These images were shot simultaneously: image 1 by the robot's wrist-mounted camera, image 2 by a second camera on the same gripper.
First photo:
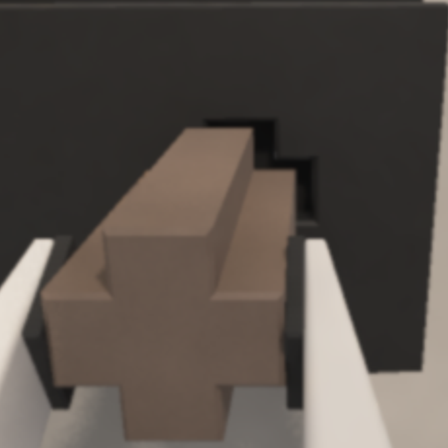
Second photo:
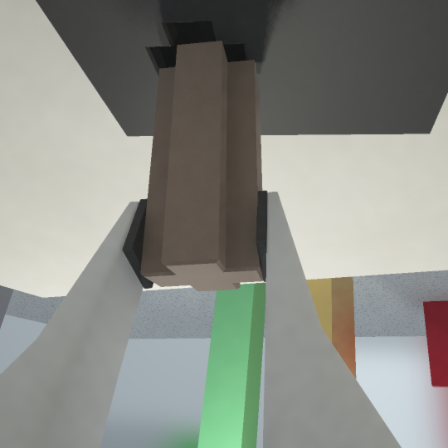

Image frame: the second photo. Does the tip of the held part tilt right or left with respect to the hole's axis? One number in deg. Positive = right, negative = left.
-6
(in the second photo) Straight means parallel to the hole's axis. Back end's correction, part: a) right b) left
b
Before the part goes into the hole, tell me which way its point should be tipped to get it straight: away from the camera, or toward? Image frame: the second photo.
Away
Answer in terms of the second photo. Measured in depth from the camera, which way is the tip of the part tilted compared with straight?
Toward the camera
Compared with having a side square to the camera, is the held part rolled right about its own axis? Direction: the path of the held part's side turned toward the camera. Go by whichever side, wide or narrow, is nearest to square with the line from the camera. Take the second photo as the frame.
no
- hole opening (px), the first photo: [243, 193]
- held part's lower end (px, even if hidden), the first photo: [223, 200]
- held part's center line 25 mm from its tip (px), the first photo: [206, 240]
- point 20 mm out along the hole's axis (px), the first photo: [244, 228]
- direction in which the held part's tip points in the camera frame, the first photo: [0.00, -0.38, 0.93]
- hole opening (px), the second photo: [200, 64]
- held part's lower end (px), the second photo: [211, 77]
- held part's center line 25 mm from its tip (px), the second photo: [209, 145]
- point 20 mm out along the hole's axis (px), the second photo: [191, 114]
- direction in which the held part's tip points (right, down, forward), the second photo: [-0.04, -0.93, 0.37]
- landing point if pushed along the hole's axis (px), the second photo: [213, 65]
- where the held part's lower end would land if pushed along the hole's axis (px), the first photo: [223, 192]
